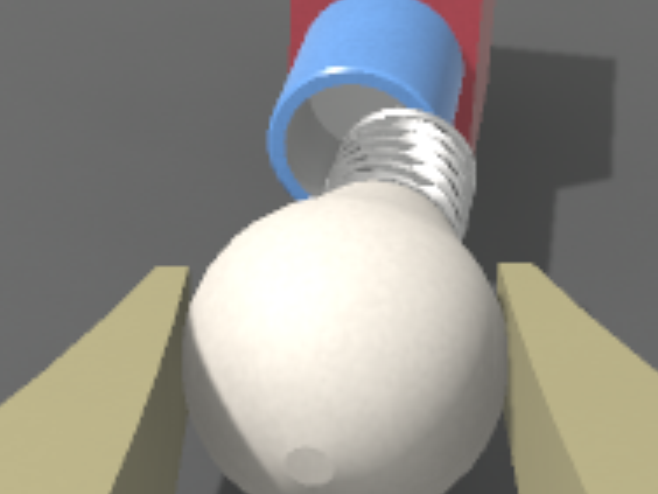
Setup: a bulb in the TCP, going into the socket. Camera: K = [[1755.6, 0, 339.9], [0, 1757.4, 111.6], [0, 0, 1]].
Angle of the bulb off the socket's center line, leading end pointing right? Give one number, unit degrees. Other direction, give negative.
+2
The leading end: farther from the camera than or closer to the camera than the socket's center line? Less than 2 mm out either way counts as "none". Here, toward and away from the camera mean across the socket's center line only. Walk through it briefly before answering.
Leading end at (408, 166), socket at (355, 149)
Gap along the axis ≈ 5.9 mm
Pushed straight in, it lands at (415, 138)
Its miss has a component of 27.4 px closer to the camera
Scale that way ≈ 8.82 px/mm
Offset = 27.4 / 8.82 = 3.1 mm
Answer: closer
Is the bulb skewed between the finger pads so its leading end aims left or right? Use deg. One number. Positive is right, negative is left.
+12
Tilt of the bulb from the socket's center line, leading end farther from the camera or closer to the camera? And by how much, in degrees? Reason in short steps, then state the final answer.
If it were straight, the bulb would be seen about 28° from end-on
It's seen about 33° from end-on
Its rear end leans 33 - 28 = 5° farther from the camera, so its leading end points closer to the camera
Answer: closer, 5°
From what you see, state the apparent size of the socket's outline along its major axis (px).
144 px
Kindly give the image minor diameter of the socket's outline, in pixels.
126 px
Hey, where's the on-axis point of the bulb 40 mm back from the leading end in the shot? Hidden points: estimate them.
(319, 434)
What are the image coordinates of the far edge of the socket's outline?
(338, 209)
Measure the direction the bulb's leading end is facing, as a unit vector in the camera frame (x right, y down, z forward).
[0.20, -0.49, 0.84]
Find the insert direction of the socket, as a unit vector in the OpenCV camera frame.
[0.15, -0.43, 0.89]
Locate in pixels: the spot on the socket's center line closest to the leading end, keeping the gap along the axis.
(346, 177)
